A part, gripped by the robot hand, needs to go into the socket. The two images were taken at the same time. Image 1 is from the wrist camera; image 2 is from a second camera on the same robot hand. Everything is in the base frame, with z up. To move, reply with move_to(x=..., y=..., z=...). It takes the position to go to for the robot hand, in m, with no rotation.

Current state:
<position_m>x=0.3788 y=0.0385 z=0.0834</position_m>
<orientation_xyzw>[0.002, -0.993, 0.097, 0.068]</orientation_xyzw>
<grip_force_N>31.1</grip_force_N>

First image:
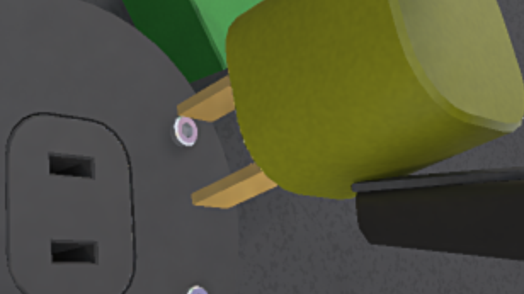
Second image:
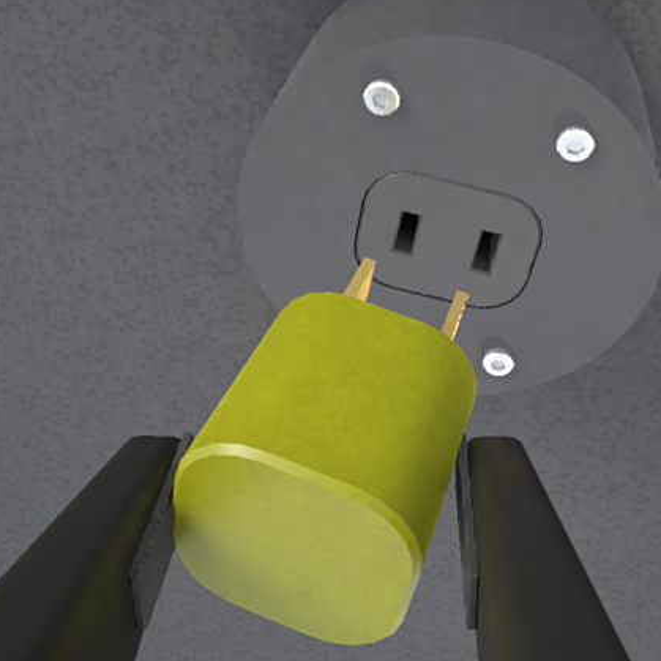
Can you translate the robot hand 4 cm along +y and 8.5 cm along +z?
move_to(x=0.3788, y=0.0785, z=0.1684)

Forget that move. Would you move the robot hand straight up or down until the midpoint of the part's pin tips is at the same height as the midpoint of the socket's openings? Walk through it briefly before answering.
Now at x=0.3788 y=0.0385 z=0.0834
Move by x=0.0000 y=0.0000 z=-0.0211
x: 0.3788 + 0.0000 = 0.3788
y: 0.0385 + 0.0000 = 0.0385
z: 0.0834 - 0.0211 = 0.0623
Final answer: move_to(x=0.3788, y=0.0385, z=0.0623)

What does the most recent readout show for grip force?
31.1 N
